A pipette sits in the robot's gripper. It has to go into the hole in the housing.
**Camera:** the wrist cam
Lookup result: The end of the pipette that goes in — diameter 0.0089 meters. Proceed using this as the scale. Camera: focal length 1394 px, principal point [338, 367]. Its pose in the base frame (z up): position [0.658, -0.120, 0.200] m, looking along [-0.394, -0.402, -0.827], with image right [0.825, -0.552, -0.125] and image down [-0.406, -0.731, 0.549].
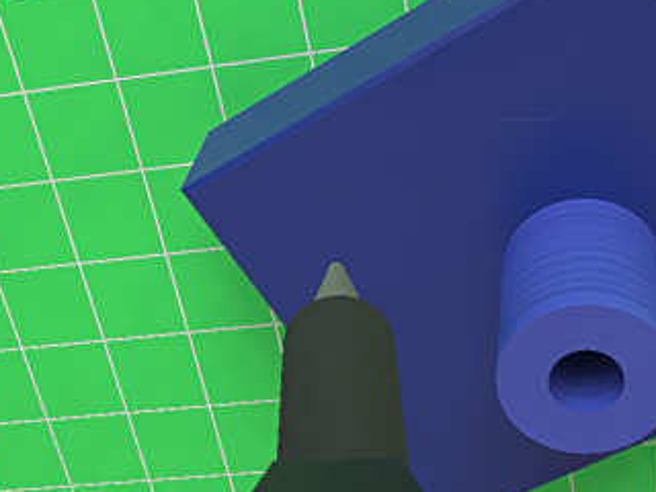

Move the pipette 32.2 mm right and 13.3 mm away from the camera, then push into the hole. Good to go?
No. Tilt the pipette's rear end 8° left and 8° away from the camera, pivoting on its tip. Then make that move, and push it straight in.
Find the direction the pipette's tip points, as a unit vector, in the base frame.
[-0.19, -0.04, -0.98]
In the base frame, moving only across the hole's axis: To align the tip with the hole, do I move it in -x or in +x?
+x
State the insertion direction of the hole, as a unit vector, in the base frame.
[0.00, 0.00, -1.00]
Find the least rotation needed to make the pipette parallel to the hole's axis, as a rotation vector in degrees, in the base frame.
[2, -11, 0]
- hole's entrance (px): [586, 381]
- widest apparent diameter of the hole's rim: 77 px
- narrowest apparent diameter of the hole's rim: 62 px
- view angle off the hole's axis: 34°
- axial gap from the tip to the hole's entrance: 0.3 mm
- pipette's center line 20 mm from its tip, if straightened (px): [313, 356]
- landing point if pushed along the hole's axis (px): [336, 267]
